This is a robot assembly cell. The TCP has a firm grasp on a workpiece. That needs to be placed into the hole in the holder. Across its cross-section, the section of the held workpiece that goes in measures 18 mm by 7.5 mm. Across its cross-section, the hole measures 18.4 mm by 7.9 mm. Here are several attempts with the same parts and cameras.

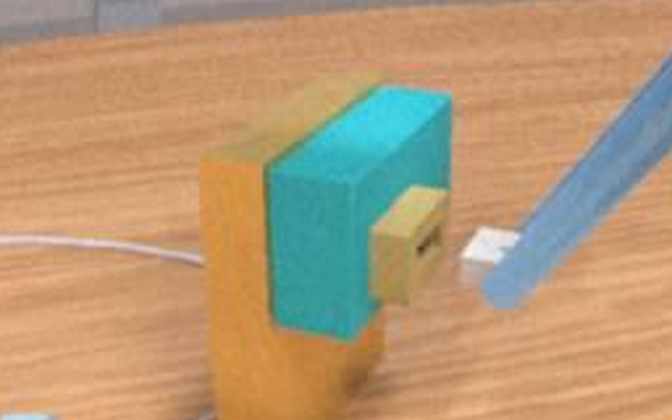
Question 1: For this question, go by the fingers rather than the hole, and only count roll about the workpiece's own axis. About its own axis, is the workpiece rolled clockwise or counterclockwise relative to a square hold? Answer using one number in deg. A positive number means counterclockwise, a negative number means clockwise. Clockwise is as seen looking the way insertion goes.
0.0
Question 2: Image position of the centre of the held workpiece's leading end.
(469, 254)
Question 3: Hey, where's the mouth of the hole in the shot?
(429, 247)
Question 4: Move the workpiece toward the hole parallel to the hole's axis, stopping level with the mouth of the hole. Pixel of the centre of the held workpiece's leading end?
(429, 247)

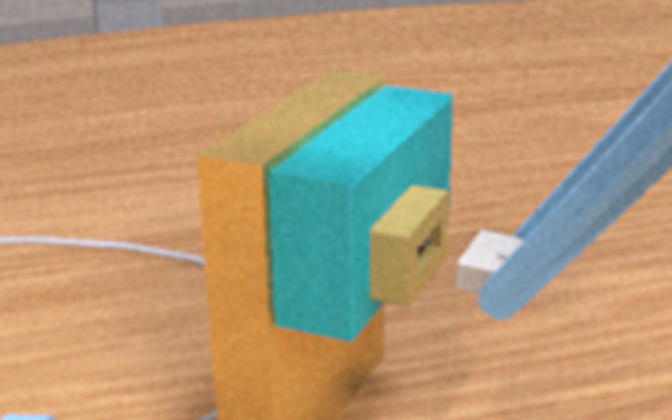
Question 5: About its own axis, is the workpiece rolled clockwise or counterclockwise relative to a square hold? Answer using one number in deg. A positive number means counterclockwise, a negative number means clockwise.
0.0
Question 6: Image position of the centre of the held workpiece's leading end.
(468, 258)
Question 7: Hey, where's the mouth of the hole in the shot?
(429, 247)
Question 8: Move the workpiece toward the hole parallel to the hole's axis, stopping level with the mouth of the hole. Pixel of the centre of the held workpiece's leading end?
(429, 251)

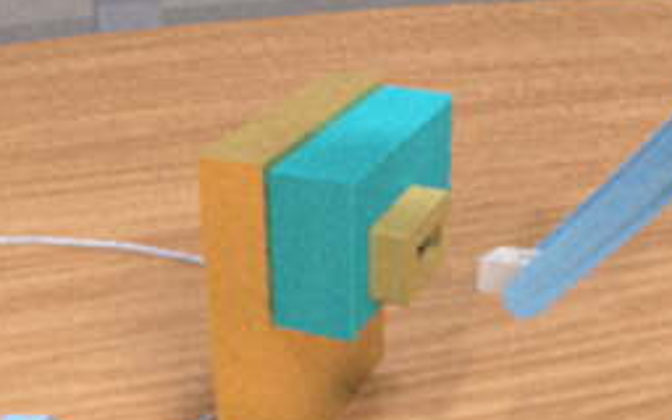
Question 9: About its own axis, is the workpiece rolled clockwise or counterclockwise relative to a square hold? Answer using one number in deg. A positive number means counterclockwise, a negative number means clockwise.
-7.4
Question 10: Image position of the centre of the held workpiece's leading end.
(487, 267)
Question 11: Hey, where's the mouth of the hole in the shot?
(429, 247)
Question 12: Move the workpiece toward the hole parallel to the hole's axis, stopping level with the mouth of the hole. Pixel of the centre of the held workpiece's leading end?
(422, 256)

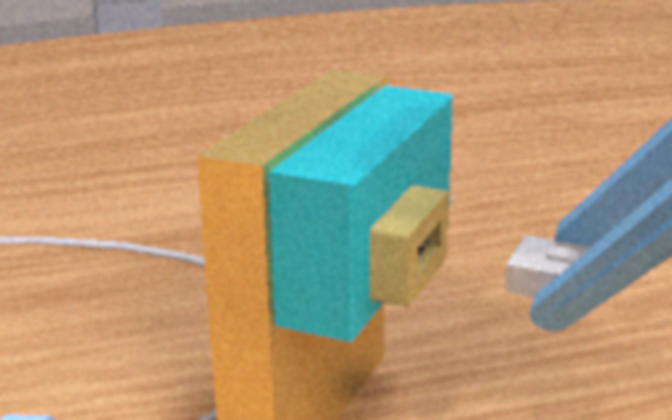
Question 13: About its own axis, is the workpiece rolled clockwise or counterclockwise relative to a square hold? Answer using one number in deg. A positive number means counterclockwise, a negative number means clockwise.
-24.0
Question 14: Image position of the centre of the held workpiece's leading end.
(514, 262)
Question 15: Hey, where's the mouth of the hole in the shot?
(429, 247)
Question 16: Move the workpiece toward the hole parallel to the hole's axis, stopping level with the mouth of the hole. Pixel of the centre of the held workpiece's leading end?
(429, 247)

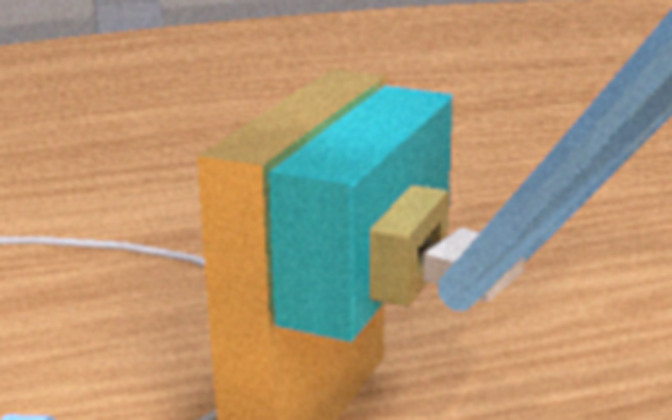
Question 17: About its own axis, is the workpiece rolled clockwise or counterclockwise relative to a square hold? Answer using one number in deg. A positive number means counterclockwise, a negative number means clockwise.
0.0
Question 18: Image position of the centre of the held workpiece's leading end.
(442, 253)
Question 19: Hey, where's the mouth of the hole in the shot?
(429, 247)
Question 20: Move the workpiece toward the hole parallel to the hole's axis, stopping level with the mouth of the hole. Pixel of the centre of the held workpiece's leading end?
(425, 250)

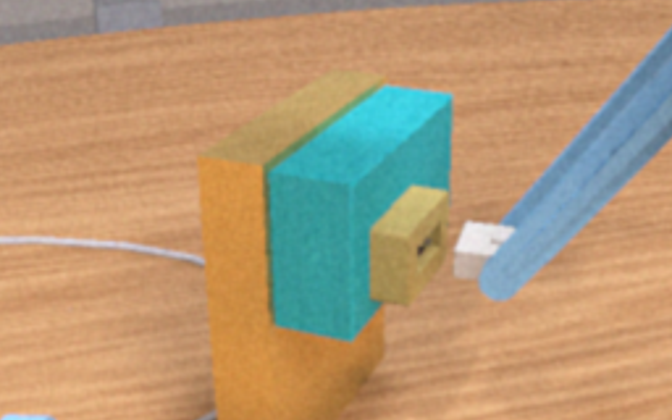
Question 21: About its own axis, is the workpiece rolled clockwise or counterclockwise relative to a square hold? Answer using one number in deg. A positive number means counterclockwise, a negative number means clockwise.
0.0
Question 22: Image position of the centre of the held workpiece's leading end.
(459, 248)
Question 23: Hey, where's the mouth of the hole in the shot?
(429, 247)
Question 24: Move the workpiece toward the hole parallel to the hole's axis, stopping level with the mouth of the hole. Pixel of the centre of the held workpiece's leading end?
(437, 244)

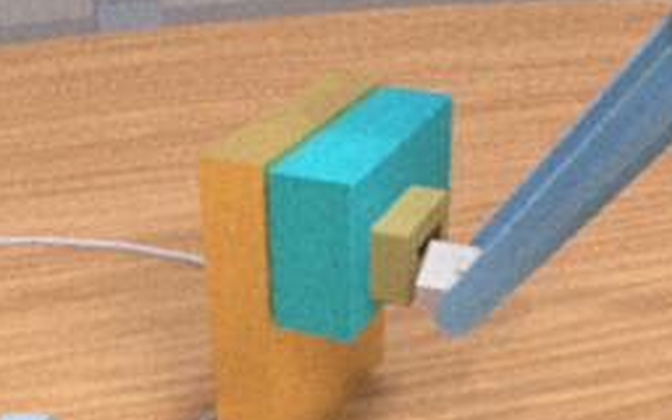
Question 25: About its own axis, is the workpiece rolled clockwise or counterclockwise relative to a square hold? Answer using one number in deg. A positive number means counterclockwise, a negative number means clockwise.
-0.3
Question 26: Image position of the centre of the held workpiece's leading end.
(423, 273)
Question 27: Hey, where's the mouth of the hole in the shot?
(429, 247)
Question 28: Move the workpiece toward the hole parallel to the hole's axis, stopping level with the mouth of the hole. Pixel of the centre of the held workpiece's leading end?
(417, 272)

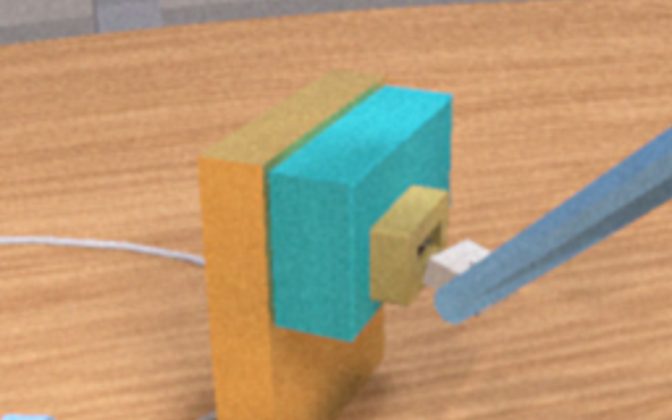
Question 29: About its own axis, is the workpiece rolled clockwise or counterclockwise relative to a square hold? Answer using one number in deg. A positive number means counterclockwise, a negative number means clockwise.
-4.0
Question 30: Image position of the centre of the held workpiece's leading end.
(444, 260)
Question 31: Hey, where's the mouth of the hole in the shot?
(429, 247)
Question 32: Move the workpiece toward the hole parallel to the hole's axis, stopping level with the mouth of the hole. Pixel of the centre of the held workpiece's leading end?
(433, 258)
